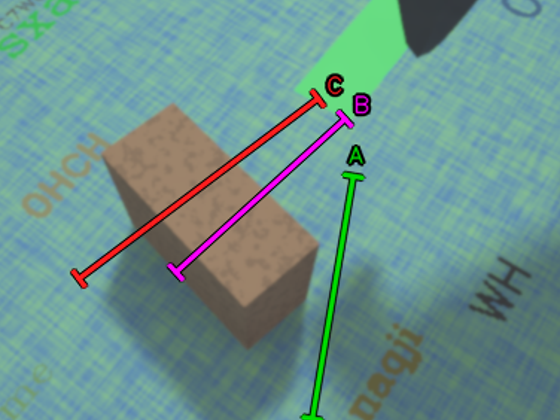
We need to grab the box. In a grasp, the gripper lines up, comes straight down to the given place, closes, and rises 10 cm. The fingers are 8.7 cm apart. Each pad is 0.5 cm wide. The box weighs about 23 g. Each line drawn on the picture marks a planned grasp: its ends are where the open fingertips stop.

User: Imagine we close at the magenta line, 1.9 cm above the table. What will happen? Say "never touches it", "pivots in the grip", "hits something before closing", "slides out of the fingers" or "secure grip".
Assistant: secure grip
